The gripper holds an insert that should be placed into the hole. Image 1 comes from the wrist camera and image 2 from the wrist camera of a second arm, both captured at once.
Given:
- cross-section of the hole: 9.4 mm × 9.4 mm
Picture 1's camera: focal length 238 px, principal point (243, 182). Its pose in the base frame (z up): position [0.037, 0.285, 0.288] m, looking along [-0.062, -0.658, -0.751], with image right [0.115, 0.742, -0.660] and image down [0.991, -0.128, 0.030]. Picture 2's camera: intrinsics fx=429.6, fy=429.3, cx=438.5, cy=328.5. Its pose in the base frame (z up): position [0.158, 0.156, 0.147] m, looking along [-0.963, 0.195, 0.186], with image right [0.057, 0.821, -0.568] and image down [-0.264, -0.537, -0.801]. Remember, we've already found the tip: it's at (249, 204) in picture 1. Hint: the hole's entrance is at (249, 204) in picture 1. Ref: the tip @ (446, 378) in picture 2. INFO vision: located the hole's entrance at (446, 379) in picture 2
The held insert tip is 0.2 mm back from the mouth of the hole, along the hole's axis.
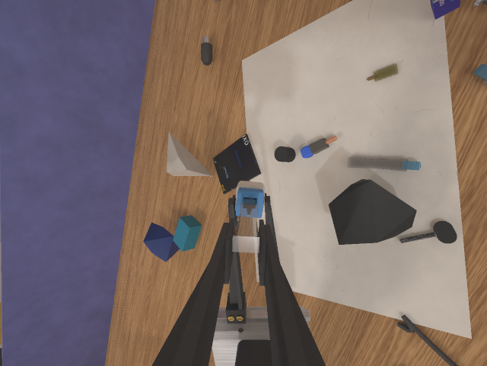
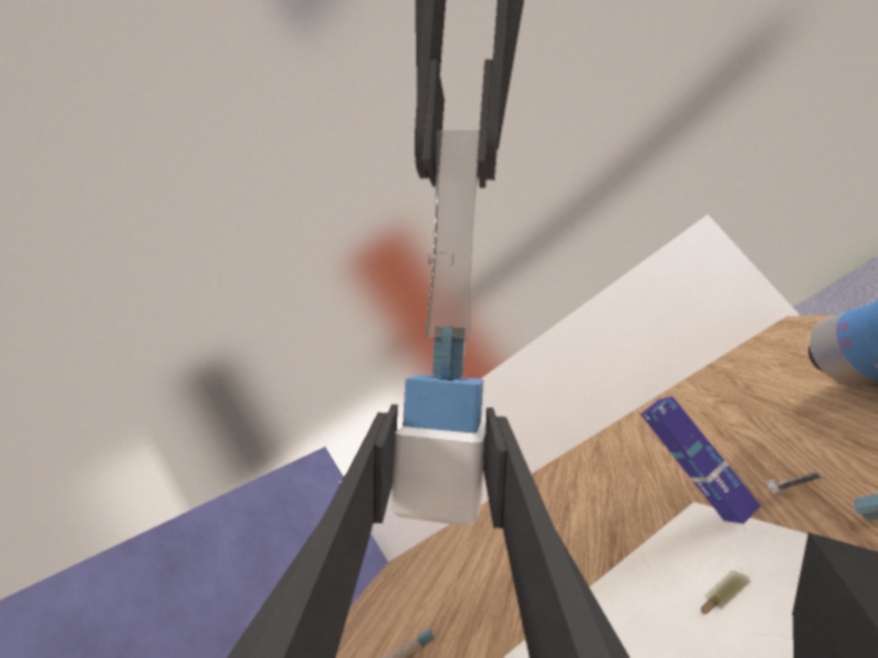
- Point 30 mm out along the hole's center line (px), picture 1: (249, 217)
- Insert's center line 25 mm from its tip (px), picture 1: (248, 215)
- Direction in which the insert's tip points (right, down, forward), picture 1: [0.05, -0.18, 0.98]
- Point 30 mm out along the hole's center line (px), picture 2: (453, 269)
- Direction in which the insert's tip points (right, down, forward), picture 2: [-0.05, 1.00, -0.03]
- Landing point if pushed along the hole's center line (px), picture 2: (446, 379)
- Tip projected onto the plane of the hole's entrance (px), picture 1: (249, 204)

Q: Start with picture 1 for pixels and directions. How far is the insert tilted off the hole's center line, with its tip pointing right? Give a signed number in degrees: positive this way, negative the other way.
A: 0.7

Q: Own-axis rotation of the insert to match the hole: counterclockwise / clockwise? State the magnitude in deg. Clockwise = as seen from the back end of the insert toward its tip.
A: 2.5° clockwise
